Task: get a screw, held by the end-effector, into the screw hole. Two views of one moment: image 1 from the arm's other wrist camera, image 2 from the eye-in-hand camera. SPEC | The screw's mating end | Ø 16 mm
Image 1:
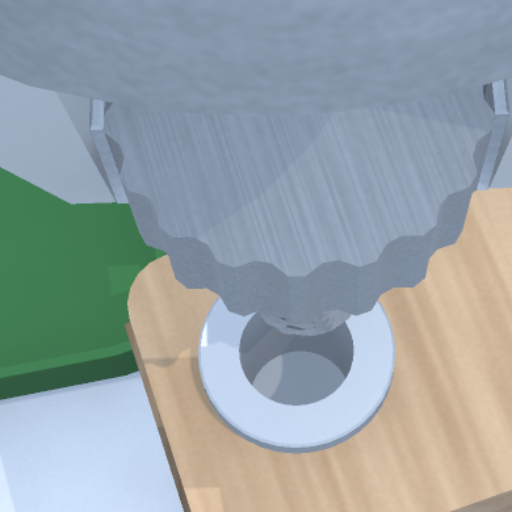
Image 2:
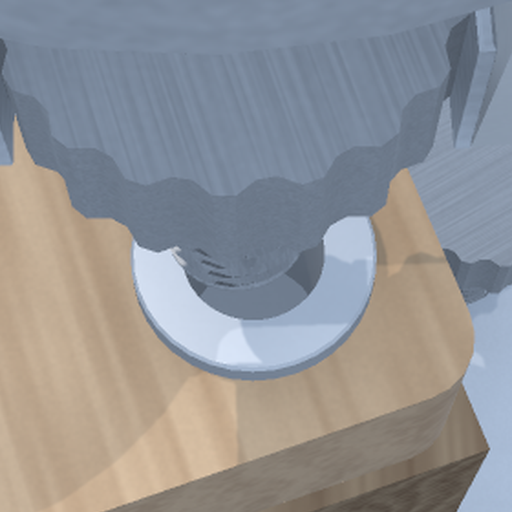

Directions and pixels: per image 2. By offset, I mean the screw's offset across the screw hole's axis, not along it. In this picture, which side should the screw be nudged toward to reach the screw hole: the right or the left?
It should be nudged toward the right.

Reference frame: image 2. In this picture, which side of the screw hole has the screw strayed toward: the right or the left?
It has strayed toward the left.

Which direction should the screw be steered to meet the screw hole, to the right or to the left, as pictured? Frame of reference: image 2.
It should be steered to the right.

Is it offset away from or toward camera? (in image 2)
Toward

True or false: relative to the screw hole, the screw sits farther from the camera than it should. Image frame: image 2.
False

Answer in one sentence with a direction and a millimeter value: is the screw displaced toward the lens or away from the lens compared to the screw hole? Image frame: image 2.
It is displaced 3.8 mm toward the lens.
